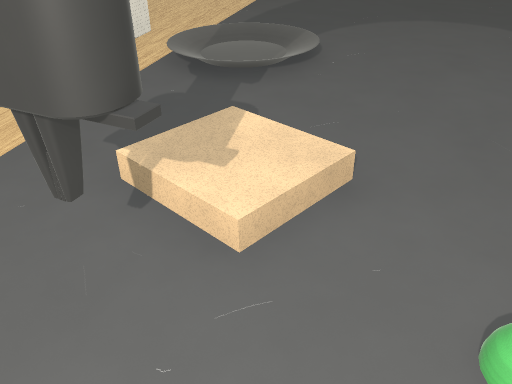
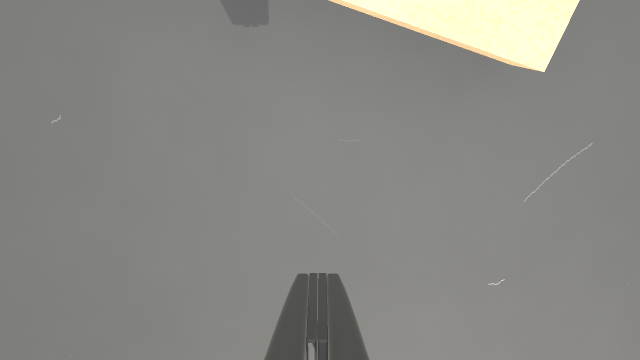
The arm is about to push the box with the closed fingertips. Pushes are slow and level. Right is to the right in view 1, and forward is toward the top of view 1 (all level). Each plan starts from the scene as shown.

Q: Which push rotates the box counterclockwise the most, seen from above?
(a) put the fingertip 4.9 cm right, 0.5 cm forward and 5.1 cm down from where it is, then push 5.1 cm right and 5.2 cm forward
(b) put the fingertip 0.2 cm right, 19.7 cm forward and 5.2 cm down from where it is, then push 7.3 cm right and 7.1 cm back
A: (a)
